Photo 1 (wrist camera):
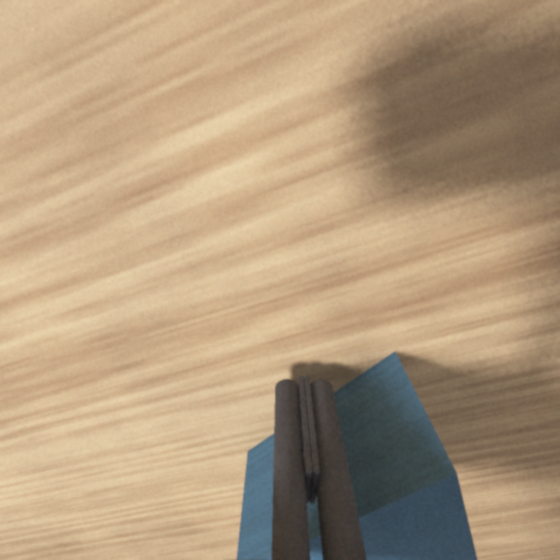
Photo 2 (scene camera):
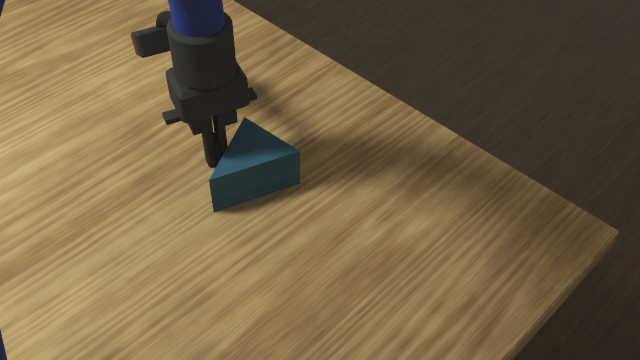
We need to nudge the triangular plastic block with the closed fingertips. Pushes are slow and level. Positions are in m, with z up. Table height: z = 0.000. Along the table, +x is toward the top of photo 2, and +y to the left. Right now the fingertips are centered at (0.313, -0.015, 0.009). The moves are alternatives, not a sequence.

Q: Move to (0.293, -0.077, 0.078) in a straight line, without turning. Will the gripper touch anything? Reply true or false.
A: true

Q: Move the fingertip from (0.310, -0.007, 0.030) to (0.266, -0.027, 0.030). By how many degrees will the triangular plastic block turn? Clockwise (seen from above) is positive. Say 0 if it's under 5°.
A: -23

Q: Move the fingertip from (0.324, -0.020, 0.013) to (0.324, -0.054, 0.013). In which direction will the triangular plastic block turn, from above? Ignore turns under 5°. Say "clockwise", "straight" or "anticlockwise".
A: clockwise

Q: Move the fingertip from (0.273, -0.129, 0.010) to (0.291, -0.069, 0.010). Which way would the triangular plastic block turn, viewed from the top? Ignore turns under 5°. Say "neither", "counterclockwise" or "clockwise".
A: counterclockwise

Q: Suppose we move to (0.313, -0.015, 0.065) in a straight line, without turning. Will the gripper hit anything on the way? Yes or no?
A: No

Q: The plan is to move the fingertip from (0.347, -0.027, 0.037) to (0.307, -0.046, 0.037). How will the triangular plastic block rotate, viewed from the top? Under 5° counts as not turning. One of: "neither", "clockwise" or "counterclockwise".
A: clockwise
